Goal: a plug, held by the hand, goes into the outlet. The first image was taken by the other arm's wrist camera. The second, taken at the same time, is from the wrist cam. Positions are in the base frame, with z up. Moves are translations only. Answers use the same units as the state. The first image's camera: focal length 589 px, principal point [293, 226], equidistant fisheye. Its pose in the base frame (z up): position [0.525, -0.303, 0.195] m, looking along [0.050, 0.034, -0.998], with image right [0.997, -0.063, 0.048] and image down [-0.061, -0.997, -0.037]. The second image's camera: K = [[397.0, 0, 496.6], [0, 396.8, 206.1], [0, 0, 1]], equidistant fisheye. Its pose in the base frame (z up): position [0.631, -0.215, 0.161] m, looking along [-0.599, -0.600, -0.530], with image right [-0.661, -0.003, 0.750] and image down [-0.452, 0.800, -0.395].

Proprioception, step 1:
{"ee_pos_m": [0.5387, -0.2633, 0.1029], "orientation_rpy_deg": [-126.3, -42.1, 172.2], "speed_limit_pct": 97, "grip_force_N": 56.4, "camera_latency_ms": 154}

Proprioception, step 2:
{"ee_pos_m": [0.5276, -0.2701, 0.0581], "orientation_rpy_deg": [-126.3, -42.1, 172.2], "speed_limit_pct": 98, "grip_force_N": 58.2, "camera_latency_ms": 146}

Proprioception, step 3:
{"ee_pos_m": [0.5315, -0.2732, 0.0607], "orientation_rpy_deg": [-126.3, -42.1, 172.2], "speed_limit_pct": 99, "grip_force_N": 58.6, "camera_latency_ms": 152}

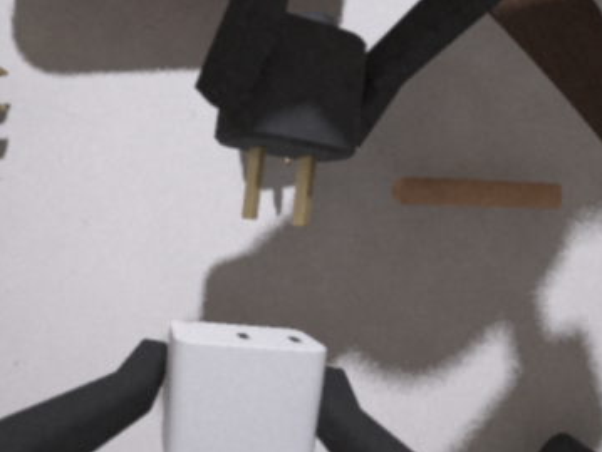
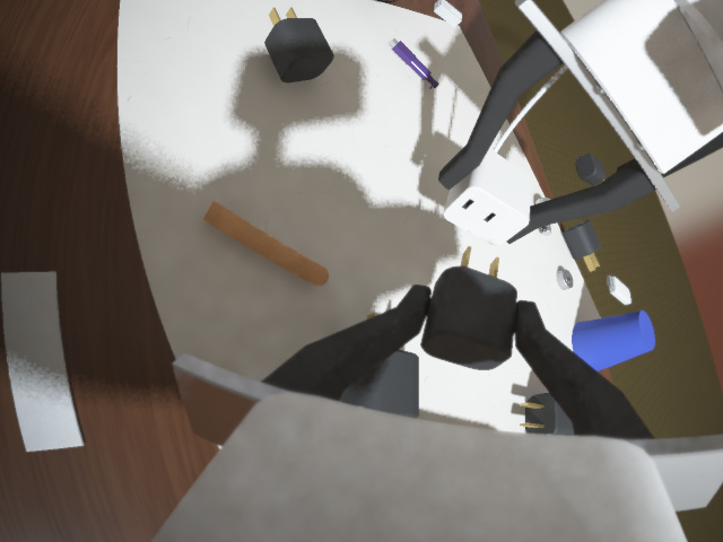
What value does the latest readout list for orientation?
[-126.3, -42.1, 172.2]
